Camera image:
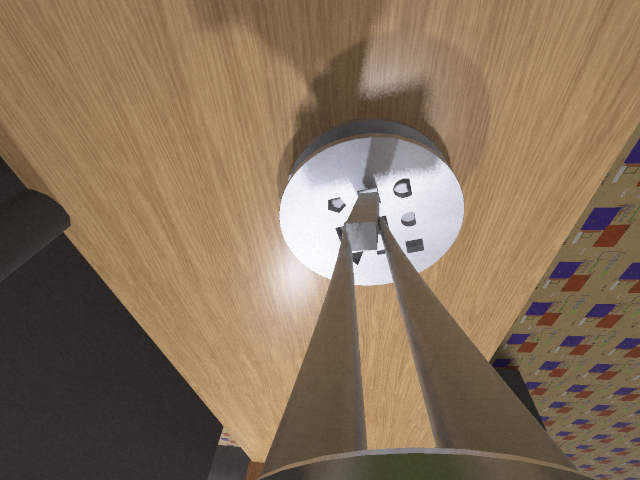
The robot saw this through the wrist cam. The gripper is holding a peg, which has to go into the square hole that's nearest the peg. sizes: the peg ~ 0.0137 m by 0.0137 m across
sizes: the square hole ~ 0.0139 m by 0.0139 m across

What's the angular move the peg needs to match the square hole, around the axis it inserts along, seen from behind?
9 degrees counterclockwise

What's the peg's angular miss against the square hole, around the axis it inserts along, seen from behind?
9 degrees clockwise

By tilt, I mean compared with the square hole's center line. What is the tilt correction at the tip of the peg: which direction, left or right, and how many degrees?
Left, 4°

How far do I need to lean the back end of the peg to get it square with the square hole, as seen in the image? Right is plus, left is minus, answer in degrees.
4°

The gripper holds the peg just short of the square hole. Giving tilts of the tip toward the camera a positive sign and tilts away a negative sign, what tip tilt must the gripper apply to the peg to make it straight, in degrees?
+22°
